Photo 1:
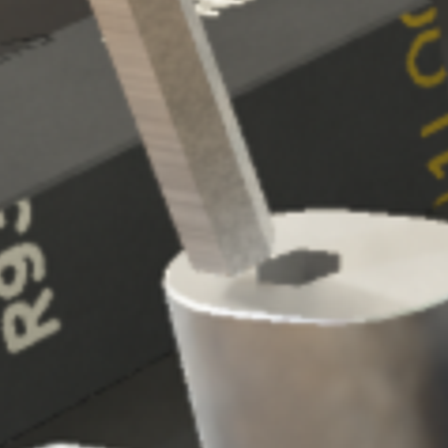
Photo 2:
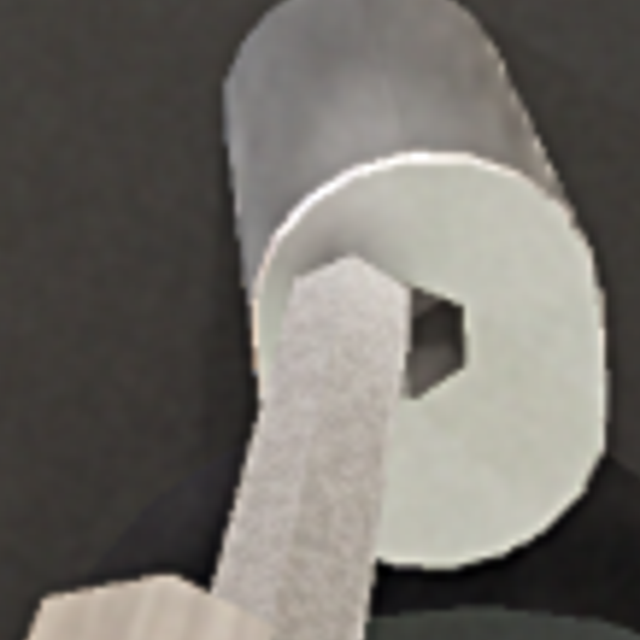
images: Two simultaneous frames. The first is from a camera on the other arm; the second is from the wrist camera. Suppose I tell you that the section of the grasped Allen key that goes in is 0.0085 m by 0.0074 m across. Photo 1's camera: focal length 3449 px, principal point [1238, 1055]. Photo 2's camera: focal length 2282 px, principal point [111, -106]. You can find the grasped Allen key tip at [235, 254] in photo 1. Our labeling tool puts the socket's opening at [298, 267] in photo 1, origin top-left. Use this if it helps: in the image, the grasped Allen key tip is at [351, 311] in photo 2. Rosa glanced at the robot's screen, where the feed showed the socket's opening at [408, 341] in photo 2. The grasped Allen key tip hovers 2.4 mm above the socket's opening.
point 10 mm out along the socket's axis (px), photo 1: [276, 163]
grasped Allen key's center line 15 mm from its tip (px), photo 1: [182, 110]
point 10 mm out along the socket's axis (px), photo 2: [428, 416]
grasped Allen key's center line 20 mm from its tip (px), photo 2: [317, 472]
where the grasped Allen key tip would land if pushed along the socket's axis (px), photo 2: [347, 294]
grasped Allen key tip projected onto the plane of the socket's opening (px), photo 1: [241, 279]
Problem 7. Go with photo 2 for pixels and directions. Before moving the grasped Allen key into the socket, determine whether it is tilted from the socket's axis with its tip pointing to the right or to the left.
right
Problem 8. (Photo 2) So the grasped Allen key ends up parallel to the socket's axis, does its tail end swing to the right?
yes
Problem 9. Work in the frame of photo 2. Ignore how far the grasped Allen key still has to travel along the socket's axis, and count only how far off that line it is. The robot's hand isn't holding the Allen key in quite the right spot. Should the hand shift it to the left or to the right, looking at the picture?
It should shift it to the right.
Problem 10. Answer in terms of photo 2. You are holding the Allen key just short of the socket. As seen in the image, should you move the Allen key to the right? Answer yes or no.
Yes
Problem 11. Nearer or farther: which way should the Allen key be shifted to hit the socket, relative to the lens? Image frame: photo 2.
Farther
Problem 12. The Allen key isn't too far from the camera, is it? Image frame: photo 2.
No, it isn't.
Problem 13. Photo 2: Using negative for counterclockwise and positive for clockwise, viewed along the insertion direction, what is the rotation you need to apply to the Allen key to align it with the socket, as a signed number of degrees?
-7.2°
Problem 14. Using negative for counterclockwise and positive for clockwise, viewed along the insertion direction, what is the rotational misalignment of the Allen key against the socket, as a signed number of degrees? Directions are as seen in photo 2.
+7.2°
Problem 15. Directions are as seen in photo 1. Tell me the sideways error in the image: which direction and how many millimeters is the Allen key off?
Left, 5 mm
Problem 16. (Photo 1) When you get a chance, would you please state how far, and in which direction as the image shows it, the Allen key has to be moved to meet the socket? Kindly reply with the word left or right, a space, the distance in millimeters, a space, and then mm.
right 5 mm
